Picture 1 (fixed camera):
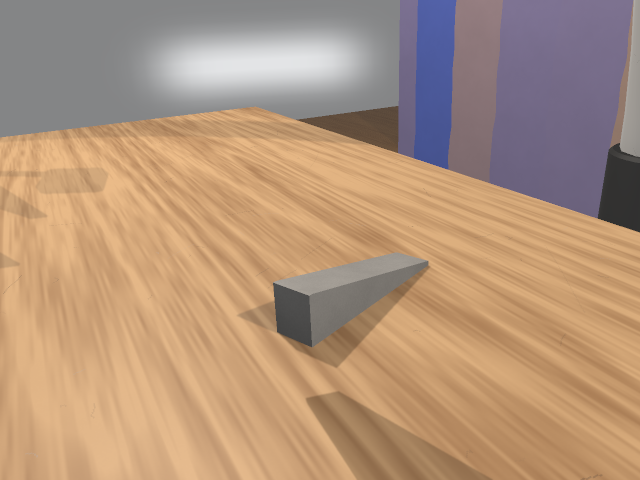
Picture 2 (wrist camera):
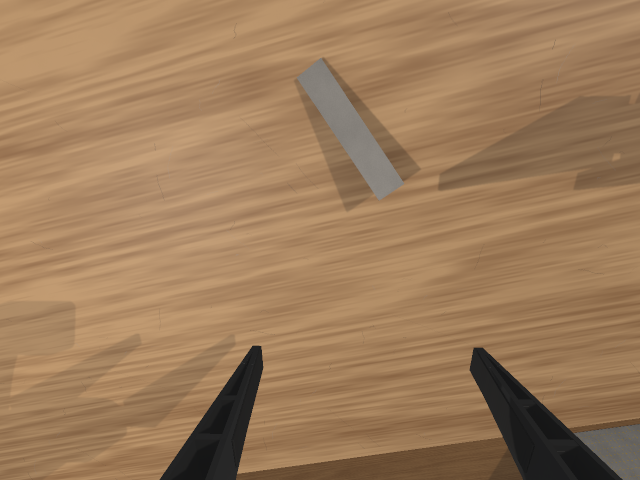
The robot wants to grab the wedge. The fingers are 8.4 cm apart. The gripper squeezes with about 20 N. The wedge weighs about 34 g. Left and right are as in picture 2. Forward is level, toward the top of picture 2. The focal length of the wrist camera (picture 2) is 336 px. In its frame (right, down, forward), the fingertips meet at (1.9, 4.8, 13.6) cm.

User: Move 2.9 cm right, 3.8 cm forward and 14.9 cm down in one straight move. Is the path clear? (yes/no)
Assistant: yes

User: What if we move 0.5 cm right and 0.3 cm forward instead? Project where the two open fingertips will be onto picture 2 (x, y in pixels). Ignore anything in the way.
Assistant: (274, 351) and (485, 353)

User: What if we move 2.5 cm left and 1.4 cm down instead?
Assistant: (211, 334) and (400, 335)

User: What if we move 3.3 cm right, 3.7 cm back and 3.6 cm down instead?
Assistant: (339, 367) and (496, 368)
